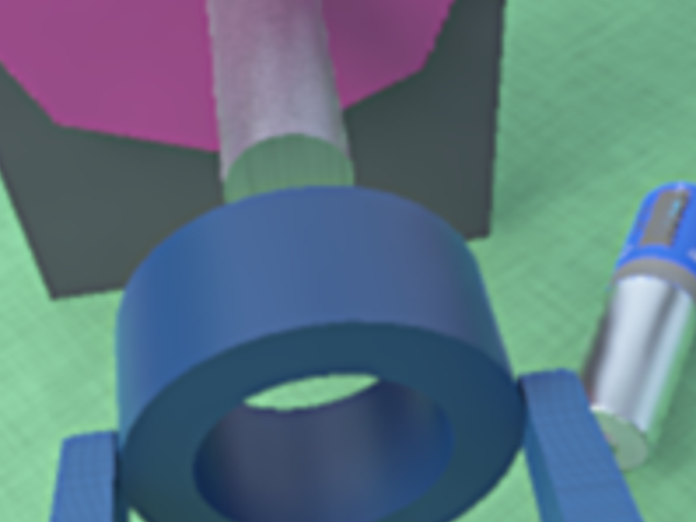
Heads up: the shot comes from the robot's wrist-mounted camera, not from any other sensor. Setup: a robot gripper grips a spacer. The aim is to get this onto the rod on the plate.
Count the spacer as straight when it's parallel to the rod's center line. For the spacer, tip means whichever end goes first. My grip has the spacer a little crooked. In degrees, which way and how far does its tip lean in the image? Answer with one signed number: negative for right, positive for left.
2°

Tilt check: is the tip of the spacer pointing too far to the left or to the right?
left

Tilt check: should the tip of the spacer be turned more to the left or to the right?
right

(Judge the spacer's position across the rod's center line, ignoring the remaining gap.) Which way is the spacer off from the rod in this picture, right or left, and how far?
Left, 1.0 mm

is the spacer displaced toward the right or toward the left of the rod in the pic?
toward the left

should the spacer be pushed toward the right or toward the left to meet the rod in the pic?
toward the right

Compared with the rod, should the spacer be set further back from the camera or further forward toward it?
Further back

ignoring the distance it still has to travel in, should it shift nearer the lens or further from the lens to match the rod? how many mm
further from the lens, 5.9 mm
